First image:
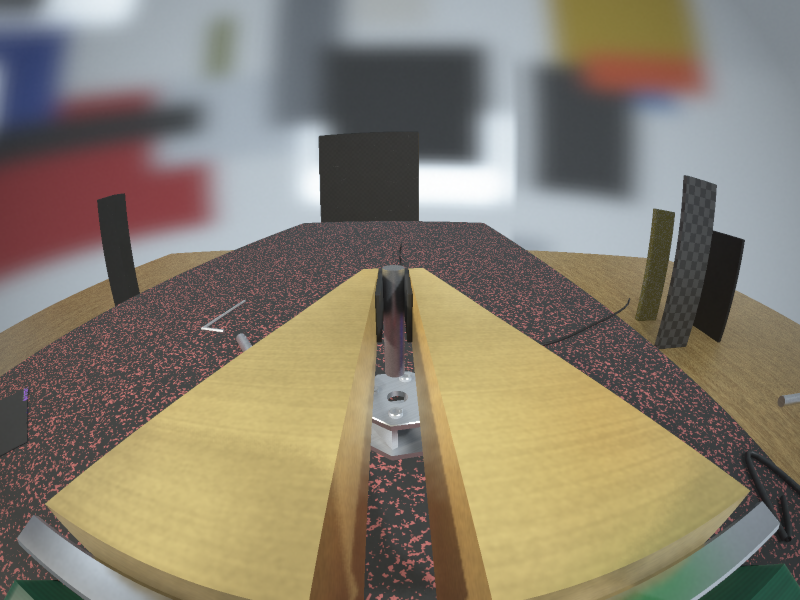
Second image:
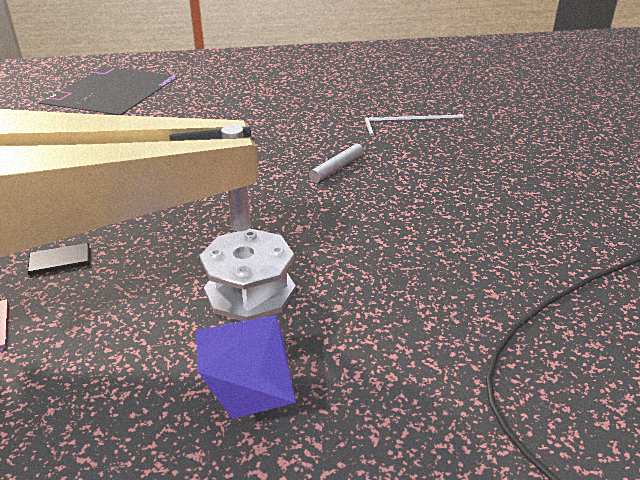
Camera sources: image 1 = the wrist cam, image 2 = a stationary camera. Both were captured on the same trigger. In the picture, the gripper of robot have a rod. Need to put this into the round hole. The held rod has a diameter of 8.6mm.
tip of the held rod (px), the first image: (394, 372)
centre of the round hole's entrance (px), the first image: (397, 397)
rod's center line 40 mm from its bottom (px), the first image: (393, 284)
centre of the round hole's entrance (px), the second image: (243, 252)
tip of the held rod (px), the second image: (240, 226)
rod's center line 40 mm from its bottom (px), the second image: (233, 145)
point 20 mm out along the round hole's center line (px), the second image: (240, 215)
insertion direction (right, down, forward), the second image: [0.00, 0.82, 0.57]
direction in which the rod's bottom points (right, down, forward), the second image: [0.00, 0.82, 0.57]
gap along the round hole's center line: 14.0 mm
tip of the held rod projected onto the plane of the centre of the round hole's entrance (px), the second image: (243, 251)
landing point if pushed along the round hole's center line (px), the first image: (395, 397)
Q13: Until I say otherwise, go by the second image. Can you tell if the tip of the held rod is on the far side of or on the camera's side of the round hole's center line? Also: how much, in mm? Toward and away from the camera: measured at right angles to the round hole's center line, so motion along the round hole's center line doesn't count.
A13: far side, 0.9 mm
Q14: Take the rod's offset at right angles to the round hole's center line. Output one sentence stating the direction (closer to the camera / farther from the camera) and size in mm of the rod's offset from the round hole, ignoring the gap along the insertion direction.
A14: The rod is 0.9 mm farther from the camera.
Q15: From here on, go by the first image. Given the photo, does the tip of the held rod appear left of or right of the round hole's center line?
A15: left
